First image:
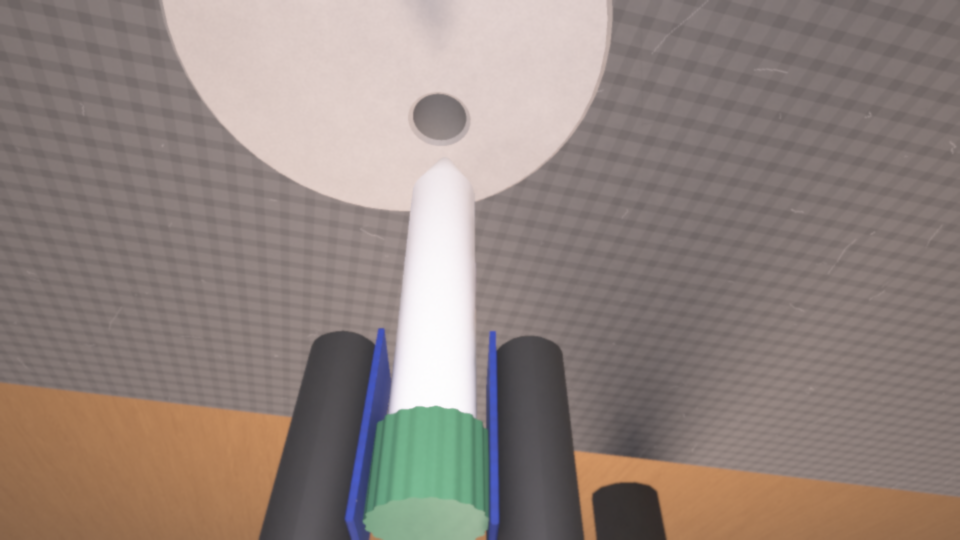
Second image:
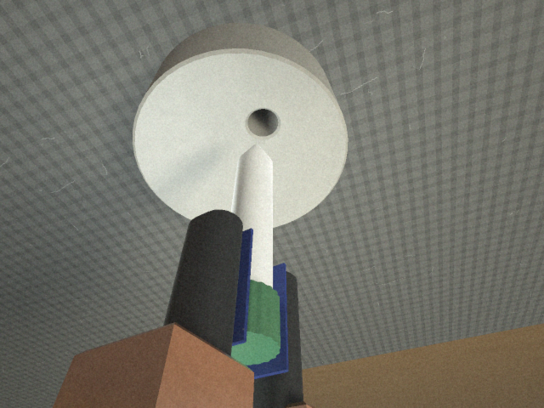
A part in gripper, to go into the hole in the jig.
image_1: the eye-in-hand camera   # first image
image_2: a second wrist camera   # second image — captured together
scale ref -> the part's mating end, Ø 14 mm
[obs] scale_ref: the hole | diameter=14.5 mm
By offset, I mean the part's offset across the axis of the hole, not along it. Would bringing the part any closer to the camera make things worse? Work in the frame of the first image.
Yes

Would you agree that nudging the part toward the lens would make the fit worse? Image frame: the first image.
Yes

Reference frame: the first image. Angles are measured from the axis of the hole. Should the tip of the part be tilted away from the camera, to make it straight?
No

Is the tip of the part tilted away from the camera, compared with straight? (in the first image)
Yes

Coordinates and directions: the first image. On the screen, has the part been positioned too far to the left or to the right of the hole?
It has been positioned too far to the right.

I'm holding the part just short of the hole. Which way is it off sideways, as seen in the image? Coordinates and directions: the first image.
Right.

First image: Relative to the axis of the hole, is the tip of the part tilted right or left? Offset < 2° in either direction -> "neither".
neither

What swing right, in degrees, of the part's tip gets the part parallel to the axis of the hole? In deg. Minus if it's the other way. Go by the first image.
+1
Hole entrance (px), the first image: [439, 120]
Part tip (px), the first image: [445, 163]
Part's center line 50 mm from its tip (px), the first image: [437, 323]
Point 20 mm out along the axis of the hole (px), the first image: [434, 166]
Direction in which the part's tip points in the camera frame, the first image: [-0.01, -0.71, 0.71]
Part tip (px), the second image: [256, 147]
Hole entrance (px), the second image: [262, 124]
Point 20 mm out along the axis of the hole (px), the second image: [264, 147]
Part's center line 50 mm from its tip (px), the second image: [250, 235]
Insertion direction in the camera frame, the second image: [-0.05, -0.67, 0.74]
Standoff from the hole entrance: 22 mm
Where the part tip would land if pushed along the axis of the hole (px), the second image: [255, 122]
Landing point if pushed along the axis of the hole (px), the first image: [449, 112]
